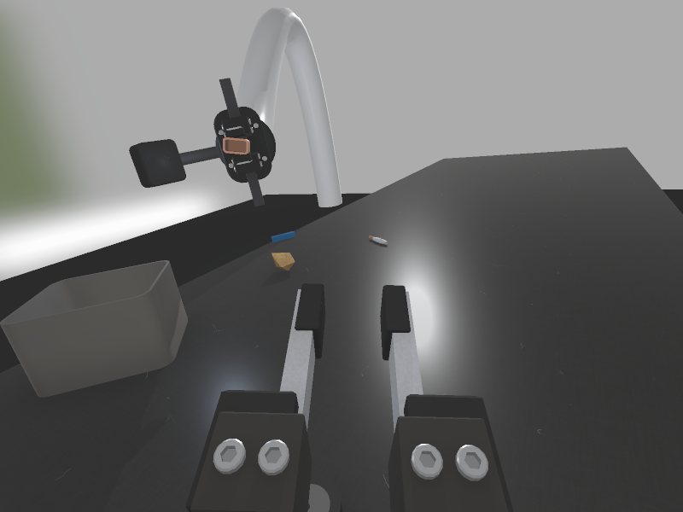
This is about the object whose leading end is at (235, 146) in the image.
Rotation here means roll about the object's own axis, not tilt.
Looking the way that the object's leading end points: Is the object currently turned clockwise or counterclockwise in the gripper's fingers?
Counterclockwise
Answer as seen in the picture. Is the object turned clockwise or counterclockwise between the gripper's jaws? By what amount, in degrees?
16° clockwise
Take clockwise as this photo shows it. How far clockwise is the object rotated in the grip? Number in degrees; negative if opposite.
16
